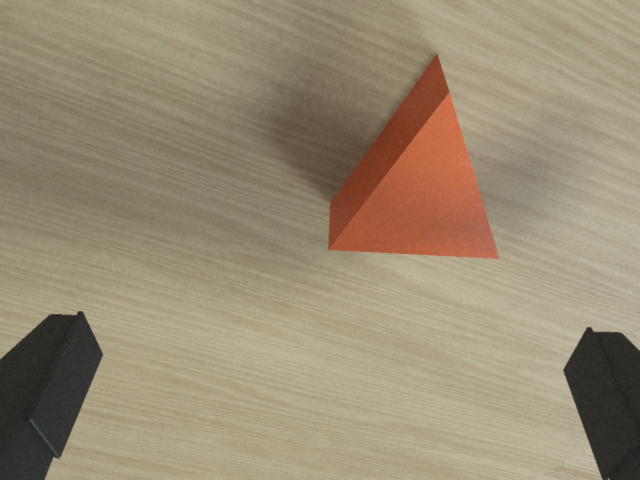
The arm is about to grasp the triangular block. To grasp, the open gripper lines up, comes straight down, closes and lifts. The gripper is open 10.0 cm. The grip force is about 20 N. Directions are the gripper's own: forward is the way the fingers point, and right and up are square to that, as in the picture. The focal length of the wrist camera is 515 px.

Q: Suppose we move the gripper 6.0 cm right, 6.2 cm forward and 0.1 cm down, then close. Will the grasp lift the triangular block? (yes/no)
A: no
